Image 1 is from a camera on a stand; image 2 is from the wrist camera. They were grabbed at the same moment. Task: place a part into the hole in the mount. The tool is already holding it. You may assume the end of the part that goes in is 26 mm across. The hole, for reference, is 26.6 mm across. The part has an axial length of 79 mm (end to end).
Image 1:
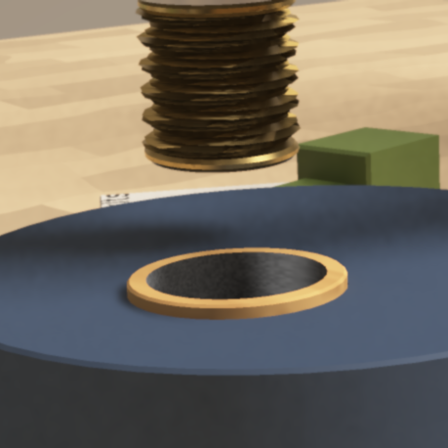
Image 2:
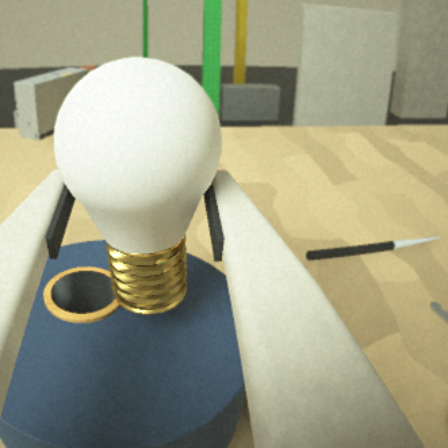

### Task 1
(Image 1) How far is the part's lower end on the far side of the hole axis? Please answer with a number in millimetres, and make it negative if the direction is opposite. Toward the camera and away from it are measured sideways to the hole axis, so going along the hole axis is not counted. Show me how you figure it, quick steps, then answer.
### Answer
Image 1: lower end at (221, 155), hole at (236, 274)
Image 2: lower end at (150, 291), hole at (83, 290)
Let g be the gap along the axis, d the offset away from image 1's camera, and s the offset to the right in image 1
s ≈ -1.3 mm
In image 1 it looks 19.4 mm out along the axis: 0.97 g + 0.26 d = 19.4
In image 2 it looks 22.6 mm across the axis (right is positive): 0.74 d - 0.67 s = 22.6
Solving: g = 12.1 mm, d = 29.4 mm
Final answer: 29.4

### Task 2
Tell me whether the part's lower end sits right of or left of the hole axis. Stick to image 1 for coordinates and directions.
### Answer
Left

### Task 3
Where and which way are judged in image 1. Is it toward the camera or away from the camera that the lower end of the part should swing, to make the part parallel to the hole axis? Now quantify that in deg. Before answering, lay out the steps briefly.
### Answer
If it were straight, the part would be seen about 79° from end-on
It's seen about 77° from end-on
Its back end leans 79 - 77 = 2° toward the camera, so its lower end points away from the camera
Final answer: Toward, 2°
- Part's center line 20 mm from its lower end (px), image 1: (217, 31)
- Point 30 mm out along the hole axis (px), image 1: (225, 69)
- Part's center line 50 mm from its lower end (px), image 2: (139, 159)
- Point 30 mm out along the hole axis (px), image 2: (75, 228)
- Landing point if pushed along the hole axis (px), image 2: (150, 315)
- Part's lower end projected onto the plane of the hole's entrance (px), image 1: (225, 228)
